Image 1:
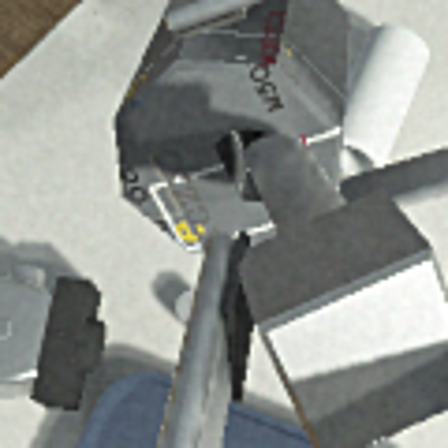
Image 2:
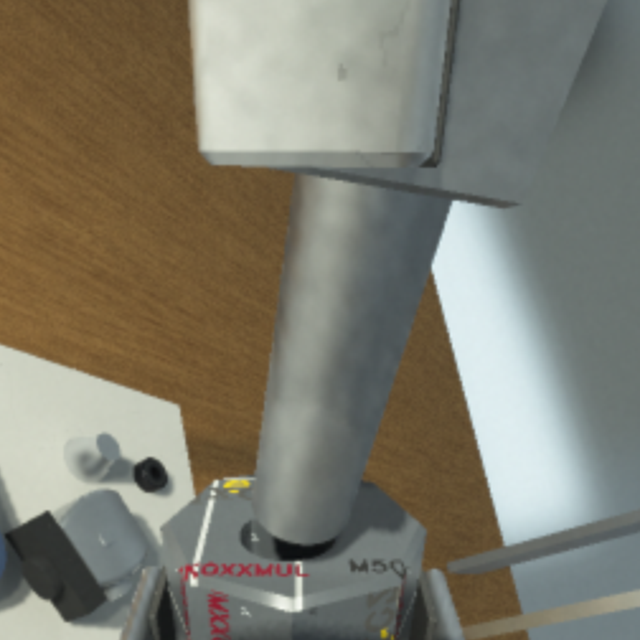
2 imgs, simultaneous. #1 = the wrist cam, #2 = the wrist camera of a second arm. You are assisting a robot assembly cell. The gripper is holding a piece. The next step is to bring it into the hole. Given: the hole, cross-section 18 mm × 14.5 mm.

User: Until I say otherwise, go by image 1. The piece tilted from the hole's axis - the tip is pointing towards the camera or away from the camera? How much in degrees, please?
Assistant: 17 deg away

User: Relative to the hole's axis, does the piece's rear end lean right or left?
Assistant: Right

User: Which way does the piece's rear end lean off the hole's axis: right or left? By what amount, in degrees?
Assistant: 12 deg right

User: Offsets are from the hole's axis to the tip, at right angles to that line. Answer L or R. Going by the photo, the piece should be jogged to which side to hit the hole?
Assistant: L

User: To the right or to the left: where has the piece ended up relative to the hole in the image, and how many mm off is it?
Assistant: To the right, 5.3 mm

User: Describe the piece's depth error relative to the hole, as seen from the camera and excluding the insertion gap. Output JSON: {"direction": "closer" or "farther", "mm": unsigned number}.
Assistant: {"direction": "closer", "mm": 5.8}

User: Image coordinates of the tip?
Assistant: [276, 174]

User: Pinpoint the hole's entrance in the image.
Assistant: [251, 166]

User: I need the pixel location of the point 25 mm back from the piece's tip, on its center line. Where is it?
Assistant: [299, 218]

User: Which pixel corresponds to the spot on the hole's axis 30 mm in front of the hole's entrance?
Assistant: [234, 252]

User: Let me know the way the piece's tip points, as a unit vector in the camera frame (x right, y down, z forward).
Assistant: [-0.22, -0.36, 0.91]

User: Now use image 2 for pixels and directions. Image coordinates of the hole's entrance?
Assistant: [287, 534]

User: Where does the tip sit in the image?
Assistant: [301, 505]

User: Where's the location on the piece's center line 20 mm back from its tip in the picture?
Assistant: [322, 409]

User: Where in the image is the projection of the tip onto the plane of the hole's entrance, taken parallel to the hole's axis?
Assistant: [300, 557]

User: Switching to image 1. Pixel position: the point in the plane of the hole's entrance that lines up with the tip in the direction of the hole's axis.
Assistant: [280, 148]

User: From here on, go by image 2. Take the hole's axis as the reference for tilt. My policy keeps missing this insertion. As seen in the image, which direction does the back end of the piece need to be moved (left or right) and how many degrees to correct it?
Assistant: Left, 8 degrees

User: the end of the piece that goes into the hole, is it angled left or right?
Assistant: left
